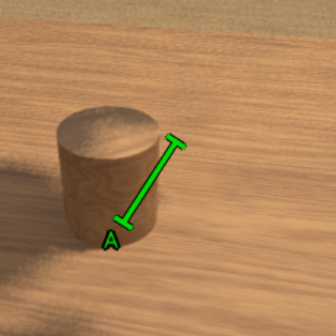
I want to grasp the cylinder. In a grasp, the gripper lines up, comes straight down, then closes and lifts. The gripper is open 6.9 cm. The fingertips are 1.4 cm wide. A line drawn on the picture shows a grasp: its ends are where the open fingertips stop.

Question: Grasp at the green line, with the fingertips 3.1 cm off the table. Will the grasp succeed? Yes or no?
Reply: No
